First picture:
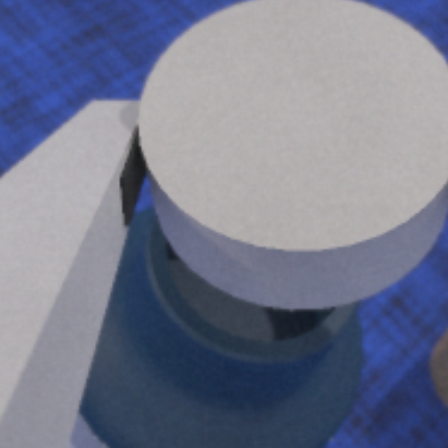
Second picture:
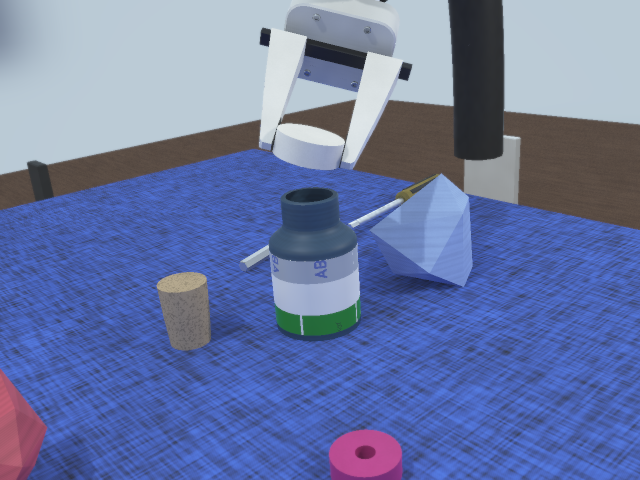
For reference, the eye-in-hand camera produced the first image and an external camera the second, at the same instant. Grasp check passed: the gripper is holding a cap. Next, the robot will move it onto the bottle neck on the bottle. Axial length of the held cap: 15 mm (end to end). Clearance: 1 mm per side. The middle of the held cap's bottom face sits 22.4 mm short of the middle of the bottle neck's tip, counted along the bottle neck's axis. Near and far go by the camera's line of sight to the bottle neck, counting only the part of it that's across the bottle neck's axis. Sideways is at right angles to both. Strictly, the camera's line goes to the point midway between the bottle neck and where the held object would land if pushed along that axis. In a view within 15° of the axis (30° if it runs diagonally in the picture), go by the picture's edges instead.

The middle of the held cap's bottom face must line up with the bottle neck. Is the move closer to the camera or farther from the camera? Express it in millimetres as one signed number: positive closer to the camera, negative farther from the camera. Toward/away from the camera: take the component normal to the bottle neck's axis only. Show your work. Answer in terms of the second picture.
The second picture: leading end at [306, 158], bottle neck at [309, 195]
The first picture: leading end at [301, 176], bottle neck at [258, 253]
Let g be the gap along the axis, d the offset away from the second picture's camera, and s the offset to the right in the second picture
s ≈ -0.1 mm
In the second picture it looks 21.5 mm out along the axis: 0.96 g + 0.29 d = 21.5
In the first picture it looks 11.8 mm out along the axis: 0.53 g - 0.73 d - 0.42 s = 11.8
Solving: g = 22.4 mm, d = 0.1 mm
So: 0.1
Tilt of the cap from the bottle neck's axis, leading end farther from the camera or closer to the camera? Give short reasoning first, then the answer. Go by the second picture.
If it were straight, the cap would be seen about 77° from end-on
It's seen about 74° from end-on
Its rear end leans 77 - 74 = 3° closer to the camera, so its leading end points farther from the camera
So: Farther
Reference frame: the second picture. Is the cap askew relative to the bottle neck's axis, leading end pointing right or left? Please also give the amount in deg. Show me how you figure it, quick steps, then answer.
Leading end at [306, 158]
10 mm back along its center line: [309, 141]
If it were straight, that would be at [304, 141]
The difference has a component of 4.9 px right
At about 1.73 px/mm, that's 4.9 / 1.73 = 2.8 mm
Its rear end leans asin(2.8 / 10) = 16° that way, so its leading end points left
So: Left, 16°
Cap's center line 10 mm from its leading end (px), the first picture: [301, 131]
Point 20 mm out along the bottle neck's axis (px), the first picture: [295, 184]
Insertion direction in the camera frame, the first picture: [-0.29, 0.56, 0.78]
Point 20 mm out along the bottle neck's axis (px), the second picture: [306, 162]
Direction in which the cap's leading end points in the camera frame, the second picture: [-0.22, 0.90, 0.38]
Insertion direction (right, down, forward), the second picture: [0.06, 0.93, 0.36]
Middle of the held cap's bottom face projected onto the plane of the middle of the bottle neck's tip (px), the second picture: [308, 195]
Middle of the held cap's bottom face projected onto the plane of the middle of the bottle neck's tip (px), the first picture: [260, 255]
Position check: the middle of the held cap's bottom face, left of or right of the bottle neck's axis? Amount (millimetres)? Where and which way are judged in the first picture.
Right, 0.3 mm
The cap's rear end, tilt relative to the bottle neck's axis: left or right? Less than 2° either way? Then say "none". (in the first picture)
Left
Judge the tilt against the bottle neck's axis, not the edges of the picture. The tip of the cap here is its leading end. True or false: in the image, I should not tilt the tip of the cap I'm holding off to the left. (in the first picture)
False
